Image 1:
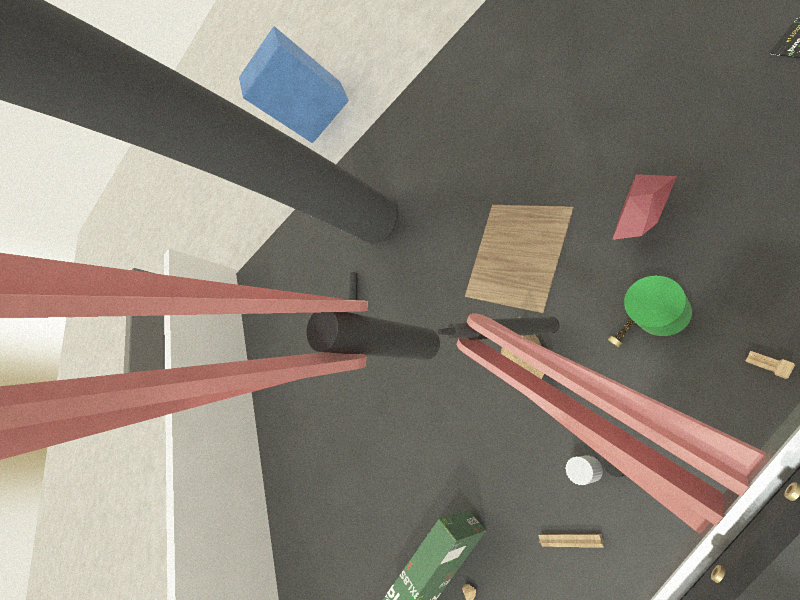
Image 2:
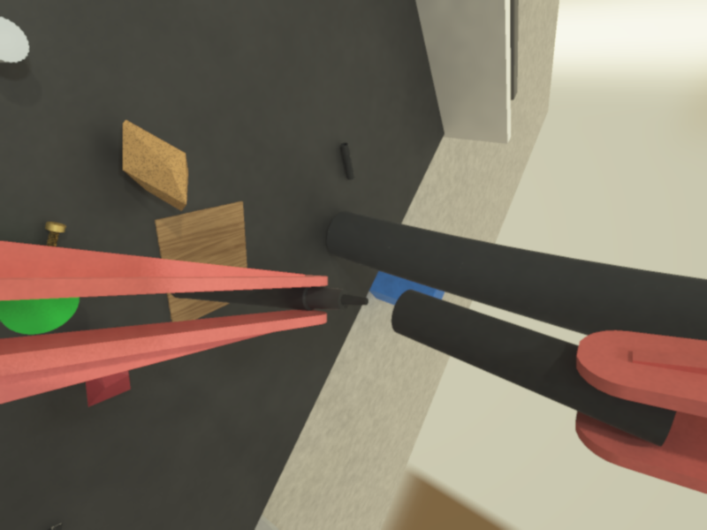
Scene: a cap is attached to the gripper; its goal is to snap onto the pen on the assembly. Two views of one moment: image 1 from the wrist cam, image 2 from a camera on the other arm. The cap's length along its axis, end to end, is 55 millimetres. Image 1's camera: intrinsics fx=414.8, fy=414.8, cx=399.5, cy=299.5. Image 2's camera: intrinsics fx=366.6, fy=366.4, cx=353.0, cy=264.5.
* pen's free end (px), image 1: (439, 331)
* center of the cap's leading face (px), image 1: (426, 344)
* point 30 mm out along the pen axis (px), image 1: (384, 335)
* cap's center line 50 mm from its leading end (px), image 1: (333, 331)
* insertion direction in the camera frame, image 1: [0.74, 0.01, 0.67]
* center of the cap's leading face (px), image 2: (403, 310)
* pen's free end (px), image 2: (366, 301)
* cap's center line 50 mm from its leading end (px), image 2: (637, 400)
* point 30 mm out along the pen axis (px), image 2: (466, 309)
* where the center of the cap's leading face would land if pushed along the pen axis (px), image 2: (351, 306)
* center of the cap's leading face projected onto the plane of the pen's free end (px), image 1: (454, 341)
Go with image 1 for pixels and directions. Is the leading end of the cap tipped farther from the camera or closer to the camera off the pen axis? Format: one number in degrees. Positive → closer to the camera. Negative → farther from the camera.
-13.6
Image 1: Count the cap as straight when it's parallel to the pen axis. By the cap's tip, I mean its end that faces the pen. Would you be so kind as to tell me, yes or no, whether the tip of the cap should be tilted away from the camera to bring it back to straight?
No
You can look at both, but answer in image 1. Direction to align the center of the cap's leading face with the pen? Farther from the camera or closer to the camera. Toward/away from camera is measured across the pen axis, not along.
farther
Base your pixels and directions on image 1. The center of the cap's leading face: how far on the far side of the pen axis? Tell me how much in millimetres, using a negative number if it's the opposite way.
-7
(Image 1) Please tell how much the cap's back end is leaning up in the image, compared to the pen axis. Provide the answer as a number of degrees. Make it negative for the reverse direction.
7.0
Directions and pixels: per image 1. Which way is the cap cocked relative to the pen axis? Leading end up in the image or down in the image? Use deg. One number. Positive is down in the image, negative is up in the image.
7.0
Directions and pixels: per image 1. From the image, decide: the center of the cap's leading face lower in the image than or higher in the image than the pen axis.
lower
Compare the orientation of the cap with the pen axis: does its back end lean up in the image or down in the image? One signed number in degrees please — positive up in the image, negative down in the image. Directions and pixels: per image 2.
-14.3
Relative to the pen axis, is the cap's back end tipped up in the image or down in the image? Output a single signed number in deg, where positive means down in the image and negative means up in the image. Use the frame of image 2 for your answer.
14.3
